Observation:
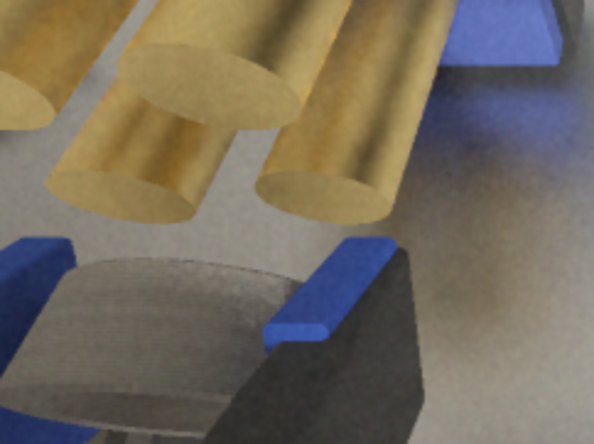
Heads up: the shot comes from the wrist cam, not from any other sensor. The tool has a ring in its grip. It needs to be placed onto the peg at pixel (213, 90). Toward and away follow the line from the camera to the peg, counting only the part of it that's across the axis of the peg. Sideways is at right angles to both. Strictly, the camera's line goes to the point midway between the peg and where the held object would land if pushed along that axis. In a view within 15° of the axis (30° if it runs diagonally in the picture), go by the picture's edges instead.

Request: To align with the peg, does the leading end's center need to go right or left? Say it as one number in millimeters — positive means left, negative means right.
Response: 12.6

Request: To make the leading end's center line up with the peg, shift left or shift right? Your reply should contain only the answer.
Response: Left

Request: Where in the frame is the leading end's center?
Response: (224, 304)

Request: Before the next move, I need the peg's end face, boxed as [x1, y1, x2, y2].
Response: [116, 42, 301, 130]

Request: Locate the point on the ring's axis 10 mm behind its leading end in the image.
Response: (182, 397)

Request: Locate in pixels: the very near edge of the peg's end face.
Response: (227, 53)

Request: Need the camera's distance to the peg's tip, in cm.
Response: 12.7 cm

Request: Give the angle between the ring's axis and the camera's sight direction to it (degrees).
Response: 76.4 deg

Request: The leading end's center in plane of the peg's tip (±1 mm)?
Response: No

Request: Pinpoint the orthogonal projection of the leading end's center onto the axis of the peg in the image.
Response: (97, 296)

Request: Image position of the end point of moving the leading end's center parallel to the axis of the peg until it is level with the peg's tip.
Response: (314, 101)

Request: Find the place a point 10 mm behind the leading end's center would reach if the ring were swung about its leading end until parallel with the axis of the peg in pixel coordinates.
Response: (182, 397)
